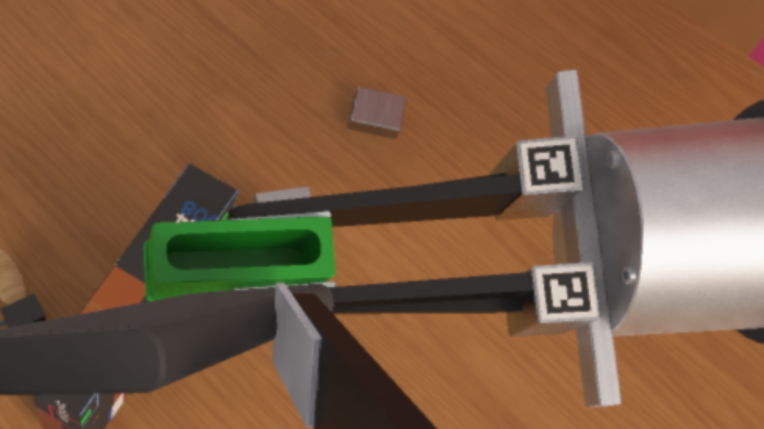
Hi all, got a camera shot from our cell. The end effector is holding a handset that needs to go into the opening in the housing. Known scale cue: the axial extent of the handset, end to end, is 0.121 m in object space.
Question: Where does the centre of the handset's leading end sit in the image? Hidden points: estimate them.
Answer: (252, 305)
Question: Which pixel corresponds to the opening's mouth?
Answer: (243, 249)
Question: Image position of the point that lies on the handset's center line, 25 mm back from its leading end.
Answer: (224, 313)
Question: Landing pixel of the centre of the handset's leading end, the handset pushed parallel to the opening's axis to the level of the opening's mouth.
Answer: (246, 312)
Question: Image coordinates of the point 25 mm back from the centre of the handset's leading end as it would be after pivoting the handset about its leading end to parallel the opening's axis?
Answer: (270, 287)
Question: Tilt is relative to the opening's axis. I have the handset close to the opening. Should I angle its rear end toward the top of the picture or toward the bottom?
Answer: Top
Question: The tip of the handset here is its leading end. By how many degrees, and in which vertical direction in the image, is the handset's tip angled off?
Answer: 14° up
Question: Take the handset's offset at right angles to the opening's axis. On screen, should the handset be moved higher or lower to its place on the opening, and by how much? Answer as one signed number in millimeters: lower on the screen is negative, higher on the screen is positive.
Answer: +20.0 mm
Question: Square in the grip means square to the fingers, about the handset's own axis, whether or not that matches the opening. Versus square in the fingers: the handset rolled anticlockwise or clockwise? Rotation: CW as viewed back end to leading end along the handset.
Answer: Anticlockwise
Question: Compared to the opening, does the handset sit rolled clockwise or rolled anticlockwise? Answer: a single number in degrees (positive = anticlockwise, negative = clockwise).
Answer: 0
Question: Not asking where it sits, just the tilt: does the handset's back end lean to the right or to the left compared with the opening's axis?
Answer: Left
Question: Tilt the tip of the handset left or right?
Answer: Left
